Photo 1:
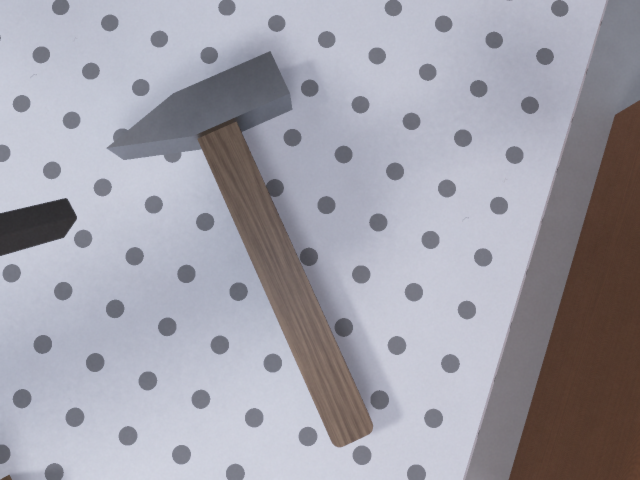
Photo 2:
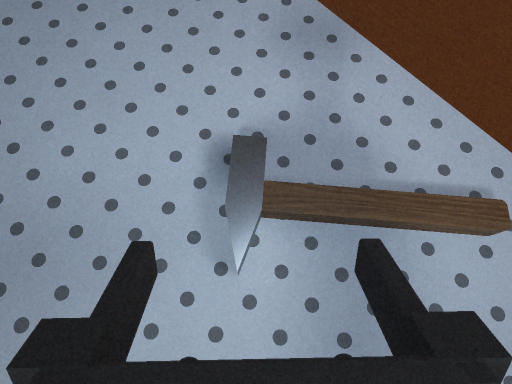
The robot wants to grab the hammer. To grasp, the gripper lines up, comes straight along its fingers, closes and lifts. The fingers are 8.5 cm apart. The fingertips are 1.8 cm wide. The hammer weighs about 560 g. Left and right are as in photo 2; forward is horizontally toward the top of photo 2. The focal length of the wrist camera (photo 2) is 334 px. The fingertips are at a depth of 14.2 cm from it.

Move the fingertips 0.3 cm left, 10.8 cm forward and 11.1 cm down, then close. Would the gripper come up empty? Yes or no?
No

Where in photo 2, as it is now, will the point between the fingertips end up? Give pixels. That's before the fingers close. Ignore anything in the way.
(250, 149)
